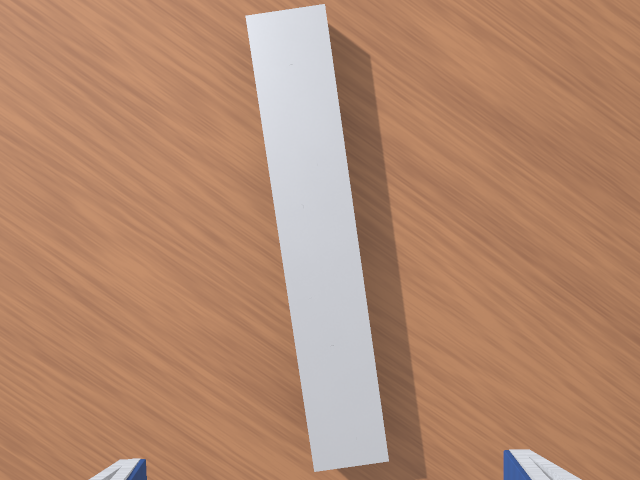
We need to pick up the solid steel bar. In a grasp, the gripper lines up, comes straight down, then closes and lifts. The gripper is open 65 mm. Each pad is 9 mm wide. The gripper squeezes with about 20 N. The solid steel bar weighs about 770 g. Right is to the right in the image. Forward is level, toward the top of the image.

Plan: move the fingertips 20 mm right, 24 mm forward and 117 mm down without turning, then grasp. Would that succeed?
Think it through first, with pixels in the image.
Open fingertips: [290, 270] and [451, 266]
Their height above the table: 10 mm
Way in: a finger hits the solid steel bar at [287, 262].
Answer: No.
